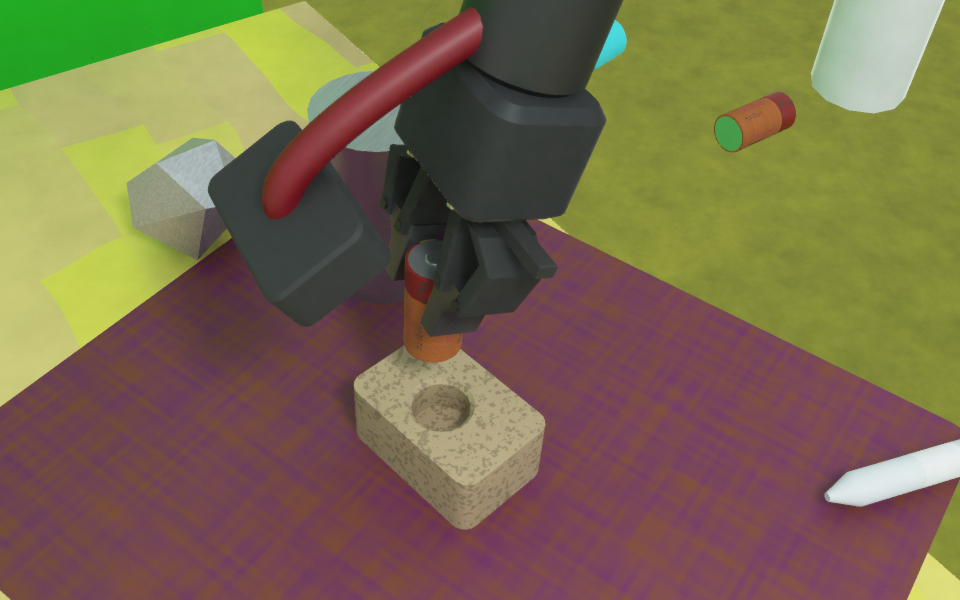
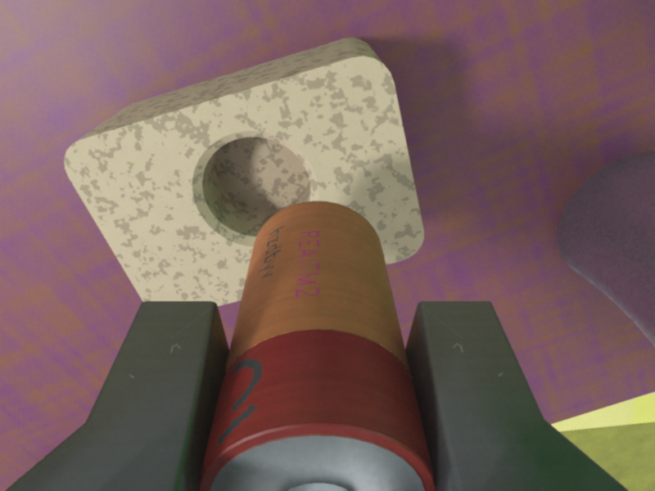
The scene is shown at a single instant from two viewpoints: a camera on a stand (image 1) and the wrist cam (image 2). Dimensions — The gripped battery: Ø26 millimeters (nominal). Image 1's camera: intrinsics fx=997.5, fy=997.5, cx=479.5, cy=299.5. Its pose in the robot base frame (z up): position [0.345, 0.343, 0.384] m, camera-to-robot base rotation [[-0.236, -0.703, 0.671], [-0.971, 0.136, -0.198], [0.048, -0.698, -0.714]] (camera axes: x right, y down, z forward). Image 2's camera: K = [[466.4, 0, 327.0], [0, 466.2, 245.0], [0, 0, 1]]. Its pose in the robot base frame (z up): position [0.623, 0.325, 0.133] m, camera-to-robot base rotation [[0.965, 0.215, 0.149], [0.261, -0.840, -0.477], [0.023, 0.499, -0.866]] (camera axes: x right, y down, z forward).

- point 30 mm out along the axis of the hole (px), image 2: (238, 256)

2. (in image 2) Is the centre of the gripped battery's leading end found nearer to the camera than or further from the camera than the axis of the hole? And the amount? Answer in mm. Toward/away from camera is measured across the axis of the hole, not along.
0.5 mm further
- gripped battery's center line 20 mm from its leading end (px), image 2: (317, 324)
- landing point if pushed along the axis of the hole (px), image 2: (317, 203)
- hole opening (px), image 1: (441, 404)
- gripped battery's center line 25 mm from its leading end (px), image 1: (434, 301)
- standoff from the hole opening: 26.4 mm
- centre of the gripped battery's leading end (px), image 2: (317, 258)
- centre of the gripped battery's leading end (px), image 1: (432, 341)
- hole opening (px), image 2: (255, 193)

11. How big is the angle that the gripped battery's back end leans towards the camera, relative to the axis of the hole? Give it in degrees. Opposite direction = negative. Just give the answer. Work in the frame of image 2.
-1
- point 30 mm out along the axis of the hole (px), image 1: (442, 361)
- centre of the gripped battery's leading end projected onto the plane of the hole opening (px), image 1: (432, 379)
